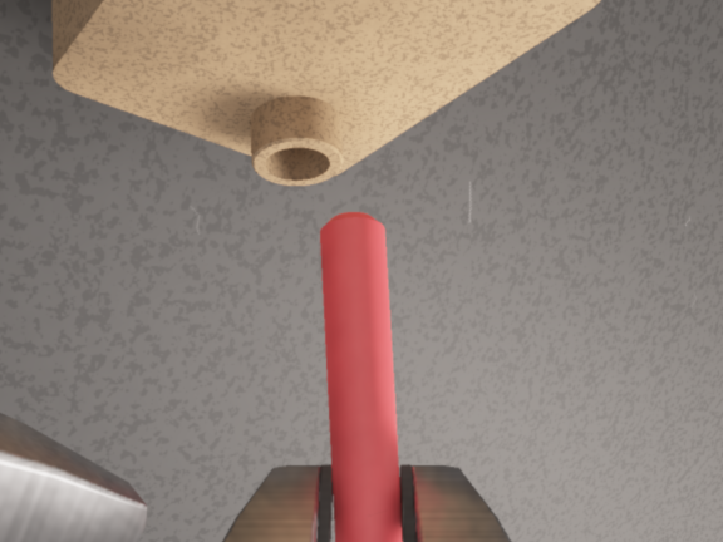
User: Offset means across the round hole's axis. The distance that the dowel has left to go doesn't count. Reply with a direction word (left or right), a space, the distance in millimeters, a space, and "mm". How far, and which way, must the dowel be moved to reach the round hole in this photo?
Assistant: left 9 mm
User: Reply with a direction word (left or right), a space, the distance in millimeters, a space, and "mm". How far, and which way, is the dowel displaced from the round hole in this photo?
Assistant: right 9 mm
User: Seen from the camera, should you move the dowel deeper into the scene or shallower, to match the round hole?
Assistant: Deeper
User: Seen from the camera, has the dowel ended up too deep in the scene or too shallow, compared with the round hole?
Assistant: Too shallow
